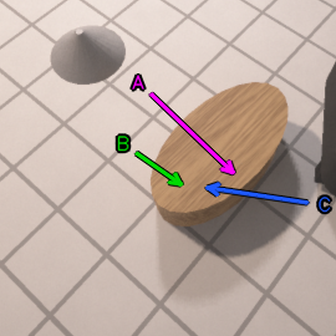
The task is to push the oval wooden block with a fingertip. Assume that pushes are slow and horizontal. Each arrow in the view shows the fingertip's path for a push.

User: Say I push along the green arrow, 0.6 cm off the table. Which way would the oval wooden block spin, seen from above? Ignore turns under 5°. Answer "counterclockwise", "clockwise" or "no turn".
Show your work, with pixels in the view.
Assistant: The push goes from [137, 153] to [180, 184].
In the view, it goes mostly right.
The center of mass is at [221, 153]. Projected to the push's height, it's at [220, 160].
The push's line passes below the center of mass.
Pushing right, below the center of mass, turns it counterclockwise.
Answer: counterclockwise
